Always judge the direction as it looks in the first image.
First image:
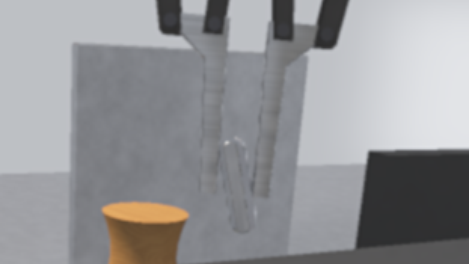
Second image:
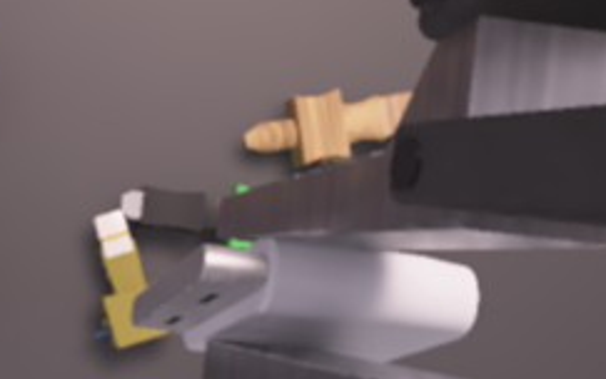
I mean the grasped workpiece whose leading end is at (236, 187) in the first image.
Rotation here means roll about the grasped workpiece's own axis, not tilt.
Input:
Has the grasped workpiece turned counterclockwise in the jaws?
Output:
Yes
